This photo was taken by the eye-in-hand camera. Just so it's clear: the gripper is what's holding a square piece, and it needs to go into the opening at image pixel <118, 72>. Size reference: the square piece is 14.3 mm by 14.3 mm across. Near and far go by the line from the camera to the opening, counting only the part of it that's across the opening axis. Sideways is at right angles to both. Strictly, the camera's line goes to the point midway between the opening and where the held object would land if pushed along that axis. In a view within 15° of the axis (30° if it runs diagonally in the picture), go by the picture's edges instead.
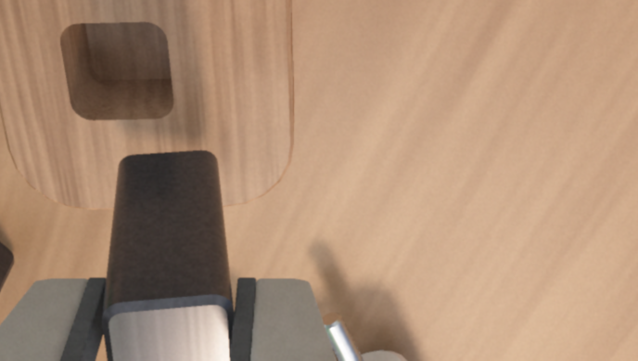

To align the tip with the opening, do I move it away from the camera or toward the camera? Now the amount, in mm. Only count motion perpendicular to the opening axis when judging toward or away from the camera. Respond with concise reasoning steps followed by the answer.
Tip at (170, 192), opening at (118, 72)
Gap along the axis ≈ 10.4 mm
Pushed straight in, it lands at (179, 157)
Its miss has a component of 60.6 px away from the camera
Scale that way ≈ 5.68 px/mm
Offset = 60.6 / 5.68 = 10.7 mm
Answer: Toward, 10.7 mm

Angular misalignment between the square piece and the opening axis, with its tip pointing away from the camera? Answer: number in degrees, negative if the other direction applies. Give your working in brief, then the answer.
Tip at (170, 192)
30 mm back along its center line: (171, 325)
If it were straight, that would be at (136, 329)
The difference has a component of 12.4 px toward the camera
At about 6.65 px/mm, that's 12.4 / 6.65 = 1.9 mm
Its rear end leans asin(1.9 / 30) = 4° that way, so its tip points away from the camera
Answer: 4

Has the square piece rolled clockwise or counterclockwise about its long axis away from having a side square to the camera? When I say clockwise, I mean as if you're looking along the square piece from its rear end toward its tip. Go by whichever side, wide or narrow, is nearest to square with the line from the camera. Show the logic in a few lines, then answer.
Across its tip, its midline runs from (127, 195) to (213, 189)
Square to the camera, that would run from (126, 192) to (213, 191)
So it's rolled about 4° counterclockwise
Answer: Counterclockwise

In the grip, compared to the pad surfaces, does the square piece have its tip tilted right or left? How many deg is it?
Left, 8 degrees

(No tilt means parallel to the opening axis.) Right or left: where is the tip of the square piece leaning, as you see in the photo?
left

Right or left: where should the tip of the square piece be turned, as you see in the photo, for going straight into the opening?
right

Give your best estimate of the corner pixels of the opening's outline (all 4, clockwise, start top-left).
(56, 23), (165, 21), (175, 118), (73, 120)

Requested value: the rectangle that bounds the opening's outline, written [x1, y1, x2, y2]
[56, 21, 175, 120]

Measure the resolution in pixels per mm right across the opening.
6.8

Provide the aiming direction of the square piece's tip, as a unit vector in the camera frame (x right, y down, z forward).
[-0.13, -0.46, 0.88]

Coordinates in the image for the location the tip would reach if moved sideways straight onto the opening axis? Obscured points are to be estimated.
(104, 103)
